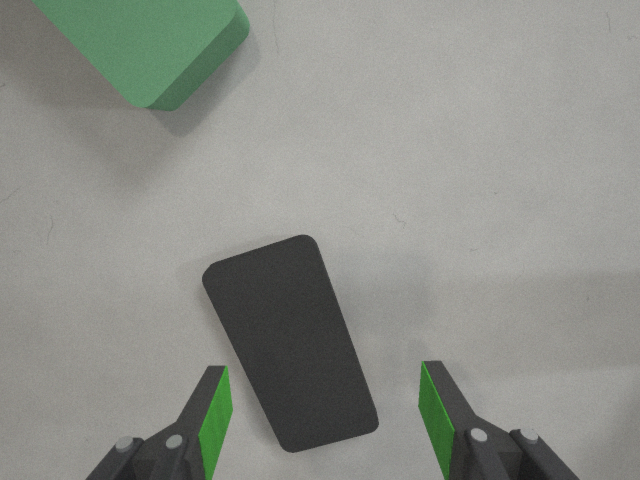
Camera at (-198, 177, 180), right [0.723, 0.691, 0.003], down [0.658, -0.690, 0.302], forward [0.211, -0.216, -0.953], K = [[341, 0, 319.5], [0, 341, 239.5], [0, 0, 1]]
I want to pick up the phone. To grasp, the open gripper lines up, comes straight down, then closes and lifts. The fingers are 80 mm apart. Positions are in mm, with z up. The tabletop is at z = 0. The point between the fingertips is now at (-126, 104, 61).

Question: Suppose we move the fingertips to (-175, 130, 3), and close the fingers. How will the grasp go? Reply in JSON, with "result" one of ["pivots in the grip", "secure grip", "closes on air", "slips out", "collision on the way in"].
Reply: {"result": "slips out"}
